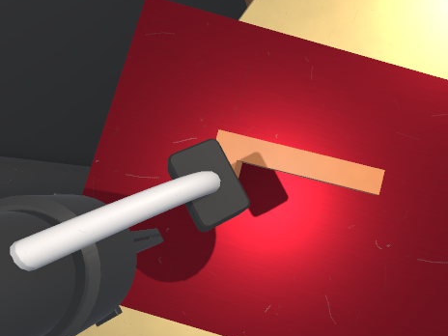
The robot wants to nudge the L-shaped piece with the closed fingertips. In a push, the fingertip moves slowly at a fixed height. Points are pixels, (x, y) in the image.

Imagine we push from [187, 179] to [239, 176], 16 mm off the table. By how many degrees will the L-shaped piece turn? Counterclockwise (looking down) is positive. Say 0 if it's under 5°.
0
